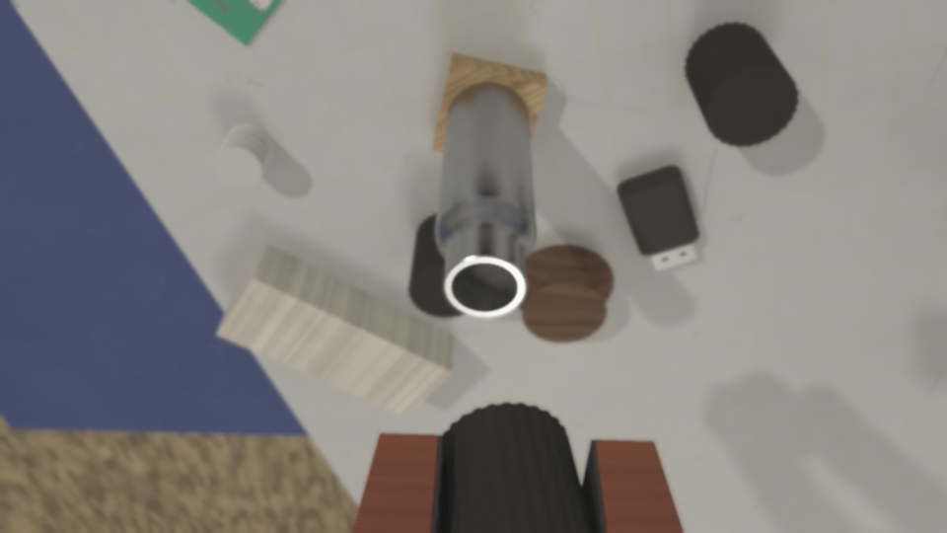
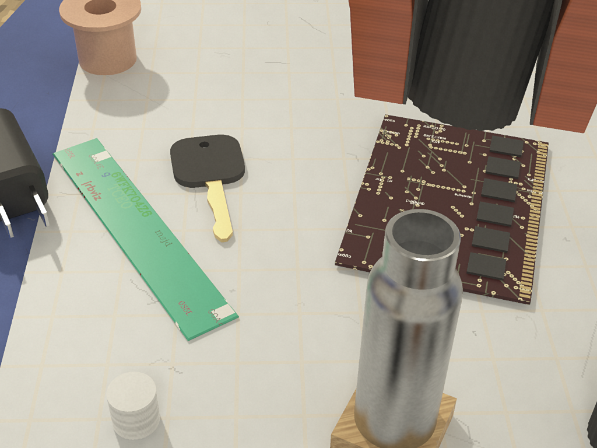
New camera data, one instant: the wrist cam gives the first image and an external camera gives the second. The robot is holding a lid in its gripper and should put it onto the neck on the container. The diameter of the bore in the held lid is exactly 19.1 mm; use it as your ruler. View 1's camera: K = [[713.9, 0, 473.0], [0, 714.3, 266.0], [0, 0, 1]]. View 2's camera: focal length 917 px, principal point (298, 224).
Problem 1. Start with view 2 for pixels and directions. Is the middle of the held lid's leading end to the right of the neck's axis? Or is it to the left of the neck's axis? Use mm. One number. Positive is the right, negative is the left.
+3.7
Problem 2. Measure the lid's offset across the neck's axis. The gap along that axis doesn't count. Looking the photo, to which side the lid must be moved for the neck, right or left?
Left
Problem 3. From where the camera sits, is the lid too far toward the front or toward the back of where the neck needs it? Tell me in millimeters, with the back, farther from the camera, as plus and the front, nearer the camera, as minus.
-1.9 mm
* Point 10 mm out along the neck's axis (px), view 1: (484, 321)
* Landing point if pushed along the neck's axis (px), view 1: (501, 294)
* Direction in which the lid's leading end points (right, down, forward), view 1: [-0.09, -0.55, 0.83]
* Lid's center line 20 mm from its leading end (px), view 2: (489, 9)
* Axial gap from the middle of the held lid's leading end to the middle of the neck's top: 39.9 mm
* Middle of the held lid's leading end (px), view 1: (503, 450)
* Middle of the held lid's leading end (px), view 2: (461, 100)
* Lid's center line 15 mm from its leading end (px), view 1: (514, 523)
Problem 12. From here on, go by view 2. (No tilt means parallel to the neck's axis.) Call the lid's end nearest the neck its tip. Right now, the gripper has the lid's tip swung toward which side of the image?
Left
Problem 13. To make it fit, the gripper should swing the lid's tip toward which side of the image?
Right
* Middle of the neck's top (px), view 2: (423, 233)
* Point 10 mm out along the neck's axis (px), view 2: (427, 201)
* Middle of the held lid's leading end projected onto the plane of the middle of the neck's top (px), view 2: (437, 241)
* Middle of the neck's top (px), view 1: (484, 288)
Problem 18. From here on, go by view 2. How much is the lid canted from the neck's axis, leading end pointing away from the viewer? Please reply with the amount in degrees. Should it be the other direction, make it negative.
-7
